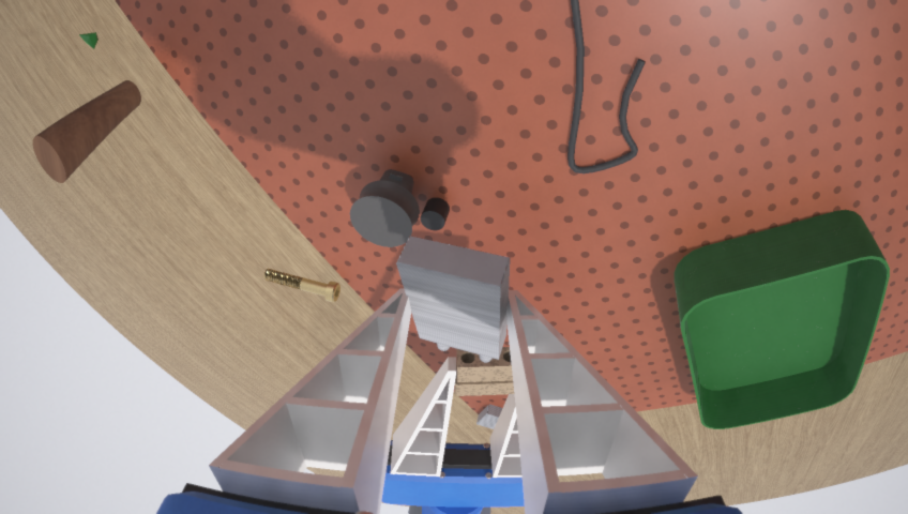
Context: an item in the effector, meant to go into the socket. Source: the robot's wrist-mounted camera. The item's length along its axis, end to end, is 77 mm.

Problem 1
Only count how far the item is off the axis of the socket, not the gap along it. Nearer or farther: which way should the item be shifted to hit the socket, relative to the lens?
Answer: Farther

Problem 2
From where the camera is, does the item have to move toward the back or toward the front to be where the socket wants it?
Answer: back

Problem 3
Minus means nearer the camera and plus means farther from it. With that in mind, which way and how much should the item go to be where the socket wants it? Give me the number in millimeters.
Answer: +3.4 mm

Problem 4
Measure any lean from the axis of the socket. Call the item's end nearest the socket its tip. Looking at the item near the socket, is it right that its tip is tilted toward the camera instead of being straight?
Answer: No

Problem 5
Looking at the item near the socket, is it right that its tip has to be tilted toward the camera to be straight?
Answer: Yes

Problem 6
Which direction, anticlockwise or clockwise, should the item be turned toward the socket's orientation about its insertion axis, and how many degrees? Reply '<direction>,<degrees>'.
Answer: anticlockwise,20

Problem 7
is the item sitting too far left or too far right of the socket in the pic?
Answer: too far left

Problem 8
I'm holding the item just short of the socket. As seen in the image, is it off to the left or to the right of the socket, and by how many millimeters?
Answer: To the left, 12.6 mm

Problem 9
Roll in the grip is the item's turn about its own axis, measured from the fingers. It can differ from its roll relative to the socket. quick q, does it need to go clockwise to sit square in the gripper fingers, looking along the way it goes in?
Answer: no

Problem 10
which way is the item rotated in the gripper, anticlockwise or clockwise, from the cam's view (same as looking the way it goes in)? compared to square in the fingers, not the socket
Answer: clockwise

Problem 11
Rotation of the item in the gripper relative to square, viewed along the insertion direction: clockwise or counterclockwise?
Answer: Clockwise

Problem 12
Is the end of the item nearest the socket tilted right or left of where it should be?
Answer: right

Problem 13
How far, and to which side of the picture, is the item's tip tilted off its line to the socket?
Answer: 3° to the right

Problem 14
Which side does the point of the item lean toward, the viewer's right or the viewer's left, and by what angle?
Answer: The viewer's right, 3°
